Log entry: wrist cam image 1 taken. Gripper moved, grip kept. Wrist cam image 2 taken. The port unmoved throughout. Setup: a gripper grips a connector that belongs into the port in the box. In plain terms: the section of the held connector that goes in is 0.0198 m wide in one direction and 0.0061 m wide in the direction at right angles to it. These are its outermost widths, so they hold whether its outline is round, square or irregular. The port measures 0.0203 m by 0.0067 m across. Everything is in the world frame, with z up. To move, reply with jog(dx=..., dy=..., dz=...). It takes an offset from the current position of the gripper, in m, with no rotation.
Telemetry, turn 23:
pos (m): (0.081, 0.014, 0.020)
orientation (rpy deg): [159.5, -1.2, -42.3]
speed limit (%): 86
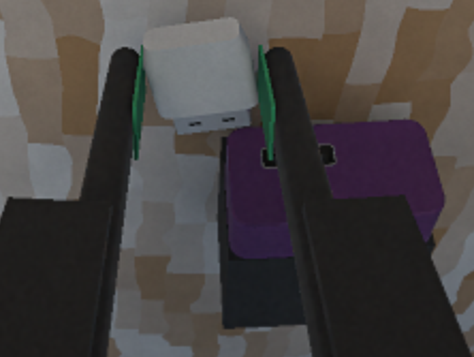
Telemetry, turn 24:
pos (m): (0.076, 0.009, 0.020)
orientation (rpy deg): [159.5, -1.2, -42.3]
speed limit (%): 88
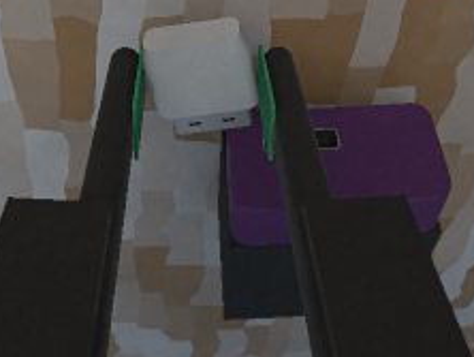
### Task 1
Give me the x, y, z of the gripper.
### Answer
(0.076, 0.009, 0.020)
